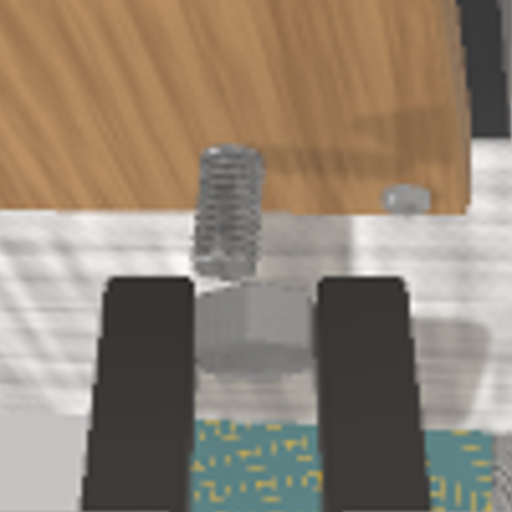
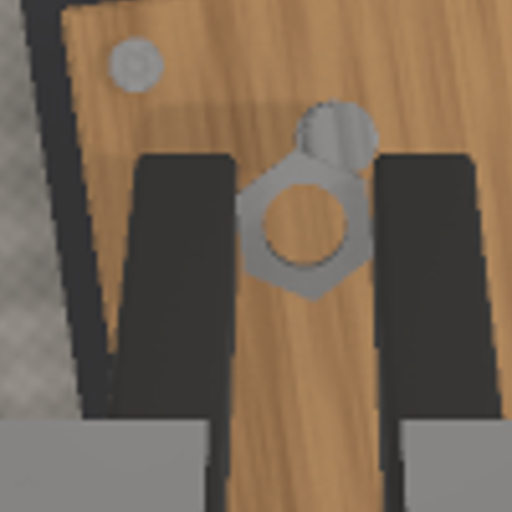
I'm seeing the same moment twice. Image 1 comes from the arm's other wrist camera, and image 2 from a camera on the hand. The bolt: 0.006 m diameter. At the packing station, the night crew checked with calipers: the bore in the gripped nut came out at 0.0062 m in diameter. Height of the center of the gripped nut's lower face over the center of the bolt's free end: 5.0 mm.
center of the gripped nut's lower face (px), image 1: x=256, y=302
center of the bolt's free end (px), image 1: x=223, y=269
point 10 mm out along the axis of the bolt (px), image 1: x=213, y=379
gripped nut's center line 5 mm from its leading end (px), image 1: x=256, y=359
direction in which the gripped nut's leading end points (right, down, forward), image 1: [0.00, -0.91, 0.41]
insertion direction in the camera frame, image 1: [0.07, -0.91, 0.41]
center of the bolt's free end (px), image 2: x=341, y=139
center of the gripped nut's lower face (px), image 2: x=304, y=222
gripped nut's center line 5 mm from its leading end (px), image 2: x=304, y=226
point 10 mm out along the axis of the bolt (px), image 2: x=354, y=141
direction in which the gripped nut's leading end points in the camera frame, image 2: [0.00, 0.03, 1.00]
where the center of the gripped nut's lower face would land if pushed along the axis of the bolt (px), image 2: x=299, y=218
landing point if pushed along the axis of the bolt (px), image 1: x=260, y=246
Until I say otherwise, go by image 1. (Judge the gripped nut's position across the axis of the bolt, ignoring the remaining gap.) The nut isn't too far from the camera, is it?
No, it isn't.
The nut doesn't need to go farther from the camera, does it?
Yes, it does.
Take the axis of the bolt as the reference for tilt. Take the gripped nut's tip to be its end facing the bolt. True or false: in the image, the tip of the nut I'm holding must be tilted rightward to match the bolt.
True
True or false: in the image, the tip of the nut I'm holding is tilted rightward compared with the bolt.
False
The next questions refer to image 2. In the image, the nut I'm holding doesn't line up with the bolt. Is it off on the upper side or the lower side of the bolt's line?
lower
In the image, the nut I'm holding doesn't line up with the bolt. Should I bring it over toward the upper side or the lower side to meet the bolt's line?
upper
